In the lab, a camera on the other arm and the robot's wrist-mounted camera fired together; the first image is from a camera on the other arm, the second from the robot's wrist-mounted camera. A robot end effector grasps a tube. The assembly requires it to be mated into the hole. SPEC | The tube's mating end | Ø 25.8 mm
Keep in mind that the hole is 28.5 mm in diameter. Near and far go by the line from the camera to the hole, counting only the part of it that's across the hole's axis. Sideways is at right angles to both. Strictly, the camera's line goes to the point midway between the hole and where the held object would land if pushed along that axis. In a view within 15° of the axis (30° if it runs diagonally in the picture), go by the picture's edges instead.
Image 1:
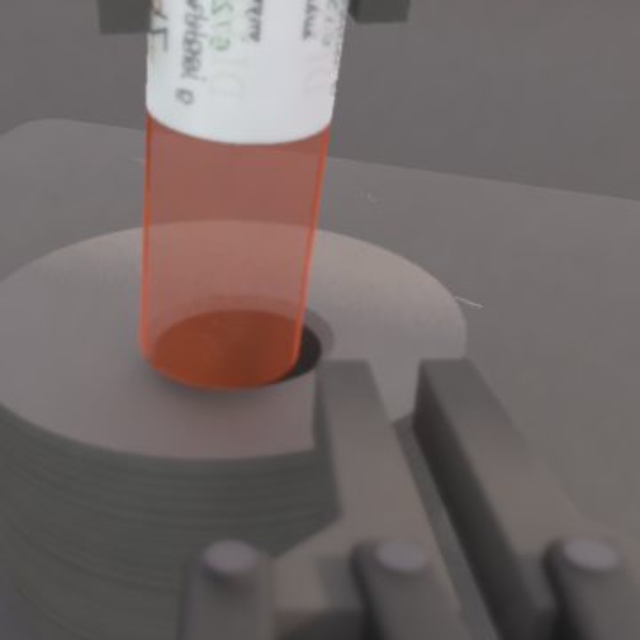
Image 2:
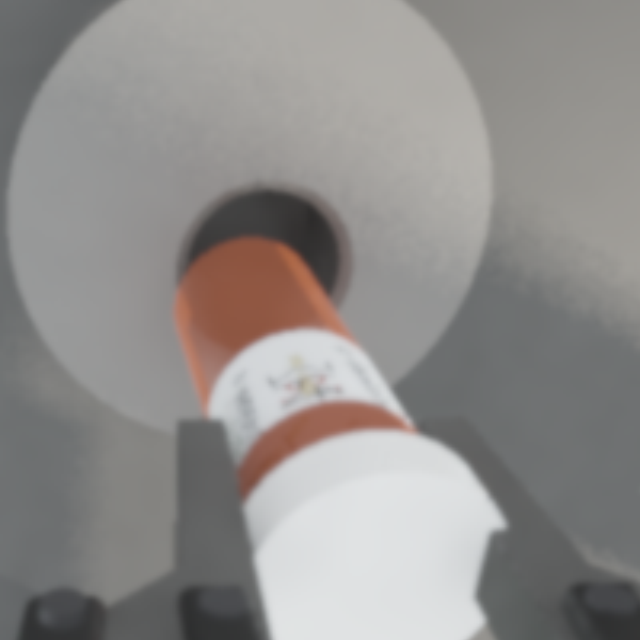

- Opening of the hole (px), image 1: (237, 337)
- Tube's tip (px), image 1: (218, 348)
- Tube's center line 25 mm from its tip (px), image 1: (230, 207)
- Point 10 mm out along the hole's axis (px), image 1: (237, 283)
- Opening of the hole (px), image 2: (264, 271)
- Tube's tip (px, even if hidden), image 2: (243, 304)
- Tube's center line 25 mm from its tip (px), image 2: (272, 364)
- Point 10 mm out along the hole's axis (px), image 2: (272, 288)
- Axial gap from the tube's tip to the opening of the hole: 1.4 mm
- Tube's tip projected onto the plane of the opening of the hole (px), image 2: (242, 302)
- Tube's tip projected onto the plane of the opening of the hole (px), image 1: (218, 355)
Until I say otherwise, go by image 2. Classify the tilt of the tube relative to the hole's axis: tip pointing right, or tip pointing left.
Left
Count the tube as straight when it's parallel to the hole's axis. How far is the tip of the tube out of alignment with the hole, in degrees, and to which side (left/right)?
3 degrees, left
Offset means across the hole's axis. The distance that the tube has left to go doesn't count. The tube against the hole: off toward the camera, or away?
away
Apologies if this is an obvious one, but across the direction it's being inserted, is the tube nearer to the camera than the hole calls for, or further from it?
further
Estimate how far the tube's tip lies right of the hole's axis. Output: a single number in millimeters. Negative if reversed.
-5.8
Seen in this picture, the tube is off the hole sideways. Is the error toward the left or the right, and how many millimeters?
Toward the left, 5.8 mm
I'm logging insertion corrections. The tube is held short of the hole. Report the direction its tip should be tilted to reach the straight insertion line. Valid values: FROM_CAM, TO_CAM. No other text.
FROM_CAM
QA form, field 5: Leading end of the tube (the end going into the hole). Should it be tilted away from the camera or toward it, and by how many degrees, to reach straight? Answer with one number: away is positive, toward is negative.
5°
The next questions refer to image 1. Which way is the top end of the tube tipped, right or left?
It's tipped right.
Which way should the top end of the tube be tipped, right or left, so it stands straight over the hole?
It should be tipped left.
